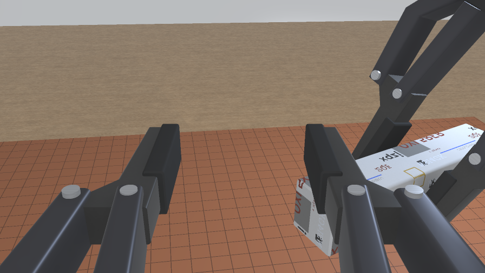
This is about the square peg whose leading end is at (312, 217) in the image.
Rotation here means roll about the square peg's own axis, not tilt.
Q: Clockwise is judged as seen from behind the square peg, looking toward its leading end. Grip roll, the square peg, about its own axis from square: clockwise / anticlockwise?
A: Clockwise
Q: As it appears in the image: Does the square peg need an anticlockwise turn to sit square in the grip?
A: No
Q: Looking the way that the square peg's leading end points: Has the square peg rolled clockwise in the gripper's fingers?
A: Yes
